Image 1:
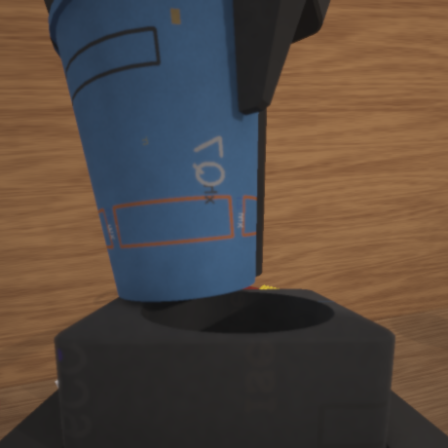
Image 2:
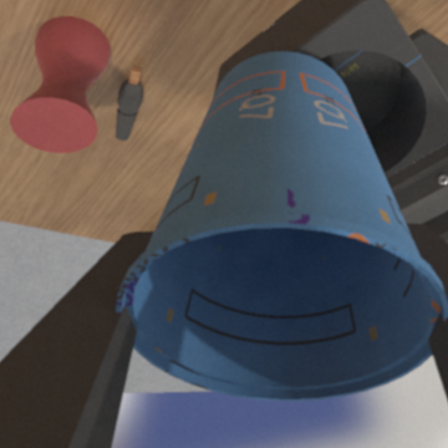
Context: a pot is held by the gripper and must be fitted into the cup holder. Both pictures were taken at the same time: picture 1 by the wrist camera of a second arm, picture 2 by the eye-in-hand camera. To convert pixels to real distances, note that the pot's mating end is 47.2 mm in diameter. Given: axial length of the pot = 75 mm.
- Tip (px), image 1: (187, 285)
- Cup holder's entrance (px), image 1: (235, 306)
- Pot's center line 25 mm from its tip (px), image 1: (180, 212)
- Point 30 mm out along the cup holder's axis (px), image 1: (236, 200)
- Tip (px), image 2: (281, 115)
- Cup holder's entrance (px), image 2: (348, 123)
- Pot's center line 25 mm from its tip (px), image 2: (281, 162)
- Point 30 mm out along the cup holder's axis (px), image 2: (367, 175)
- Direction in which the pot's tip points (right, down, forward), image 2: [0.04, -0.59, 0.80]
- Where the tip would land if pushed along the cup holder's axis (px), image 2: (280, 110)
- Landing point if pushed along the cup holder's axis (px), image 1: (188, 295)
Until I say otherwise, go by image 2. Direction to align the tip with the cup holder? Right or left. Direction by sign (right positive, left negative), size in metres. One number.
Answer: 0.0220
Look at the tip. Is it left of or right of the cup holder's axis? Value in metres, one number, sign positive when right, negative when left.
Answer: -0.0220
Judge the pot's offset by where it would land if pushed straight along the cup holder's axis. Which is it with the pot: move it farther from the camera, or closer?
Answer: Move it farther from the camera, 11.6 mm.
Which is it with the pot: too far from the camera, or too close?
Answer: Too close to the camera, 11.6 mm.
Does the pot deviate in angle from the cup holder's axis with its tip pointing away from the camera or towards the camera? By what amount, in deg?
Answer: 3.6° towards
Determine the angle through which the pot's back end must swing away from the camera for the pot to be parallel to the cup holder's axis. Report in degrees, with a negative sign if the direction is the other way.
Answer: -3.6
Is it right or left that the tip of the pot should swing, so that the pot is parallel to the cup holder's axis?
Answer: Left
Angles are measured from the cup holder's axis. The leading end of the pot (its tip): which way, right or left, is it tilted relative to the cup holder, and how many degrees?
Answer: Right, 3.7°
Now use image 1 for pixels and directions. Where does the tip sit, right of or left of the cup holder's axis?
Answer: Left
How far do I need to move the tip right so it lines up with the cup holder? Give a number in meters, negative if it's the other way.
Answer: 0.0152
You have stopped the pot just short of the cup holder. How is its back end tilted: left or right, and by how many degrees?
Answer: Left, 4.8°
